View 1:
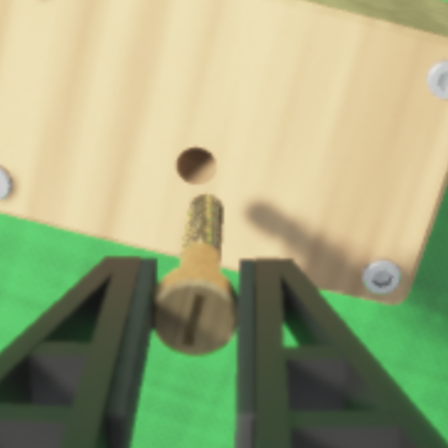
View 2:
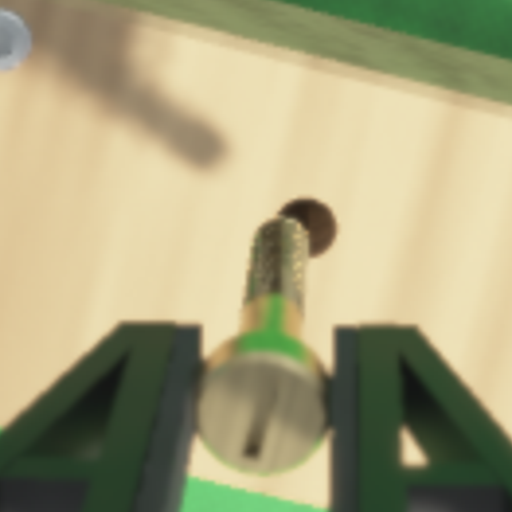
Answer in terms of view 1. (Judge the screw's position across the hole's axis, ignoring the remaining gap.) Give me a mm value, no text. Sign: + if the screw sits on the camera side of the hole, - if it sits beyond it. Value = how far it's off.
-2

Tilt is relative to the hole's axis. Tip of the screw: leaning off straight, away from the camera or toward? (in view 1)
Away

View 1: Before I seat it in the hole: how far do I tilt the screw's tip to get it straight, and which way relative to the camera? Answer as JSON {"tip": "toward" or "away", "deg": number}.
{"tip": "toward", "deg": 4}

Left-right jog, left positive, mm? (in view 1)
2 mm
